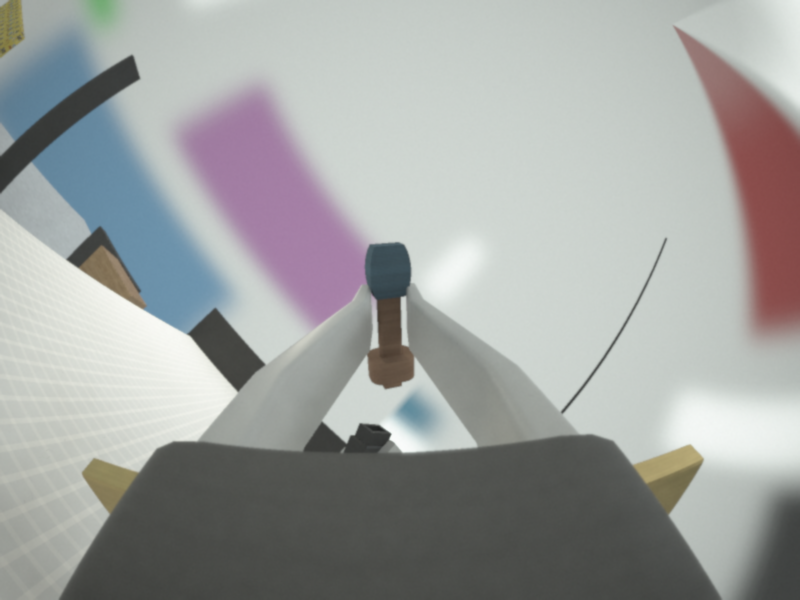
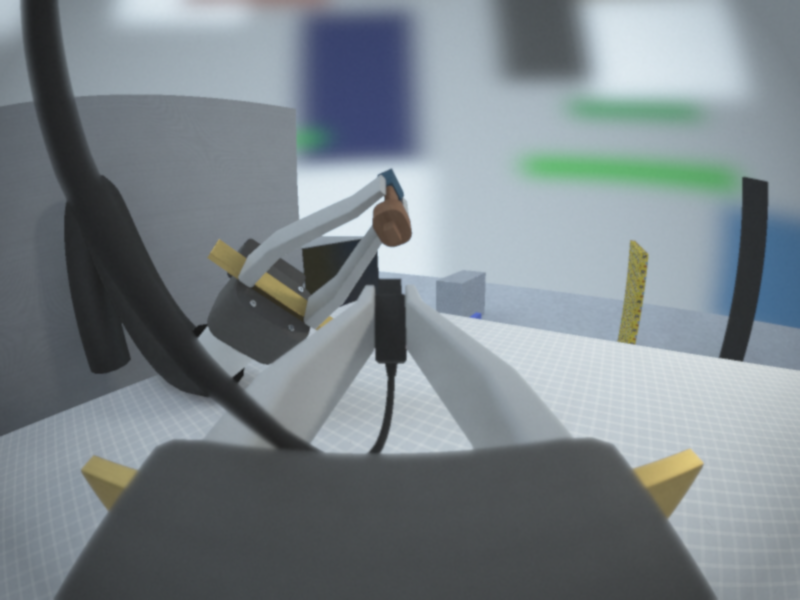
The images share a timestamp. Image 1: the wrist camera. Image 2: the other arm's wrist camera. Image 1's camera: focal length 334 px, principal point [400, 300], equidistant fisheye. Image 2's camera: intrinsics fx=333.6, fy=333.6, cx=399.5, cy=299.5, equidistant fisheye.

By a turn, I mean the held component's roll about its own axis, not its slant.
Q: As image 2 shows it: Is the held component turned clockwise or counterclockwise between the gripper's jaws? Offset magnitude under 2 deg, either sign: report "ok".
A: Clockwise
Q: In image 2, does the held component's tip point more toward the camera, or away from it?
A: Toward
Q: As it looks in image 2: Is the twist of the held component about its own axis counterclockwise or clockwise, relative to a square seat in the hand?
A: Clockwise
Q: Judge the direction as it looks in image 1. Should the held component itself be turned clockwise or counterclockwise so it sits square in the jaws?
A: Clockwise
